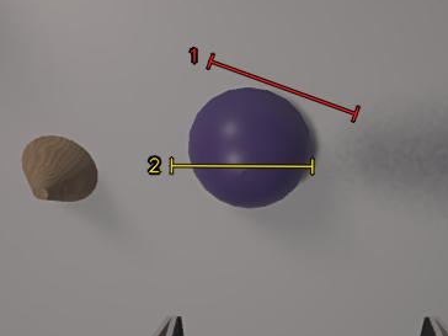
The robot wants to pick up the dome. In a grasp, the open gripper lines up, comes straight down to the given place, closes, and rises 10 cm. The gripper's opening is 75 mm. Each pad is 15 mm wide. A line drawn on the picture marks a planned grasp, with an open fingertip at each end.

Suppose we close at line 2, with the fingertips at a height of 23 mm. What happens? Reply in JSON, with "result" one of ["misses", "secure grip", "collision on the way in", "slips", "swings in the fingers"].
{"result": "slips"}
